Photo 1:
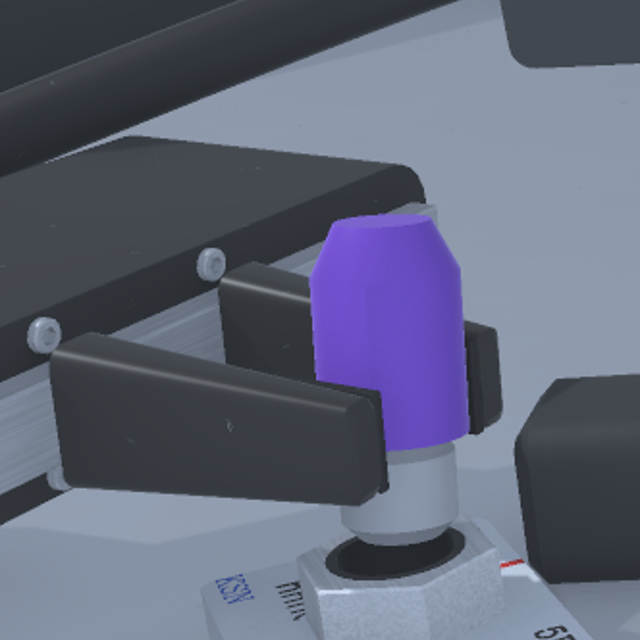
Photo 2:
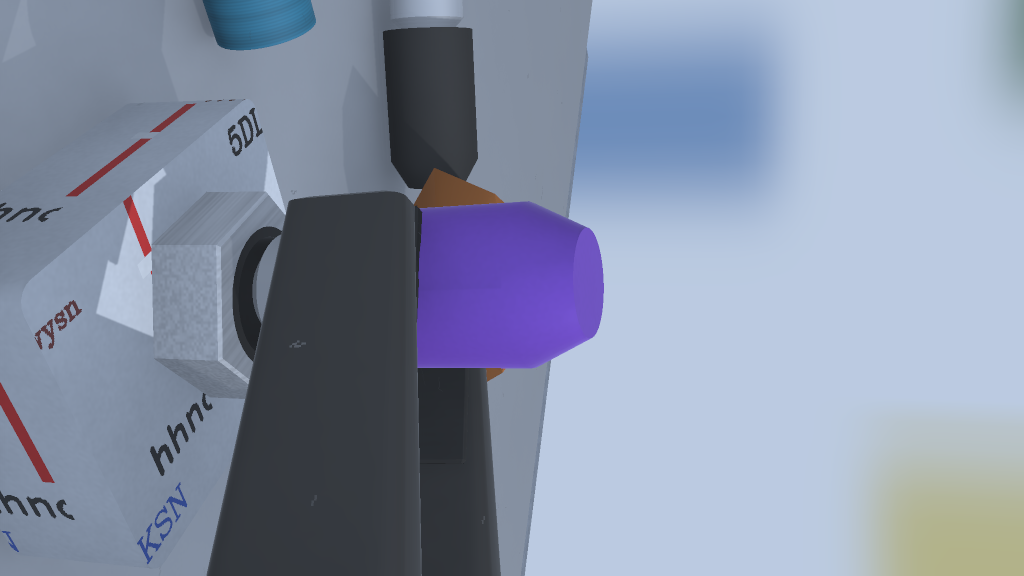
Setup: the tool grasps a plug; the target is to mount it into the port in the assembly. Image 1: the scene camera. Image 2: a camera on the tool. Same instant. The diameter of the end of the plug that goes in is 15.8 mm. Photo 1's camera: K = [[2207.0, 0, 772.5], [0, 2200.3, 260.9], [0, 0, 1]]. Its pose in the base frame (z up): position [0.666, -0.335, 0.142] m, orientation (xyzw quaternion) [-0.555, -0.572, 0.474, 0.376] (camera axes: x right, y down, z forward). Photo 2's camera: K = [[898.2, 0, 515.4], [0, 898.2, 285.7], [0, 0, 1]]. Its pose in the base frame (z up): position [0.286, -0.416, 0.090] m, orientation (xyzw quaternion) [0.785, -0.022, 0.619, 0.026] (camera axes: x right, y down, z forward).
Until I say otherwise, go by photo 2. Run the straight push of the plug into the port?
Not yet. Swing the plug's rear end 2° toward the bottom of the picture and 7° further from the camera, pivoting on its leading end. Move the plug 0.6 mm toward the bottom of the picture and 1.4 mm further from the camera. Then push it straight in.
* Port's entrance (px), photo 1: [395, 551]
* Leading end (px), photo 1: [401, 533]
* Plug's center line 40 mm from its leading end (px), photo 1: [383, 243]
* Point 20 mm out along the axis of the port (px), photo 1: [374, 413]
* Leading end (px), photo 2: [278, 292]
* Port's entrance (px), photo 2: [270, 296]
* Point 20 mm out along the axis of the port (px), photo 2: [409, 299]
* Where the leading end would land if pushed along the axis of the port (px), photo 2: [264, 292]
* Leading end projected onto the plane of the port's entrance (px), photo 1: [403, 547]
